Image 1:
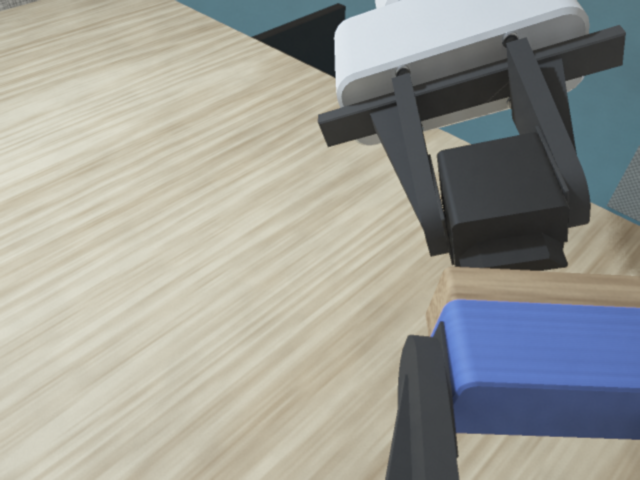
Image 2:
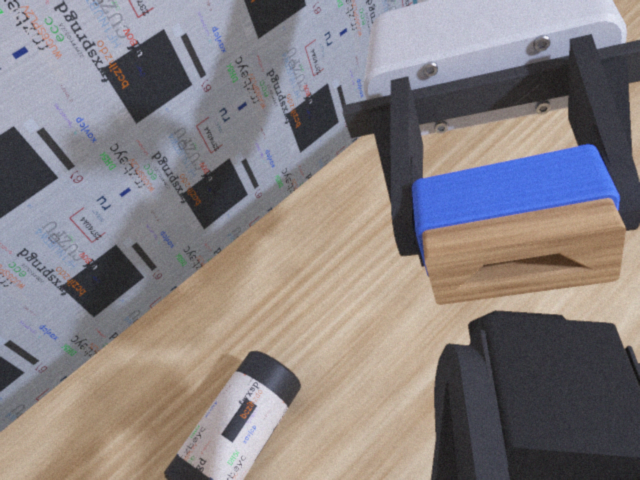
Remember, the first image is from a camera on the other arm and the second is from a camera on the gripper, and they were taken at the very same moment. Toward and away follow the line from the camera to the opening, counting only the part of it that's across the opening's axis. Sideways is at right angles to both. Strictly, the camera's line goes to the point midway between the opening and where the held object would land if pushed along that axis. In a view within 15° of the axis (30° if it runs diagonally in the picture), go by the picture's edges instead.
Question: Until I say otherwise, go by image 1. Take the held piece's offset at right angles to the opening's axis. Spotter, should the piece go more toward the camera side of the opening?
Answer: Yes
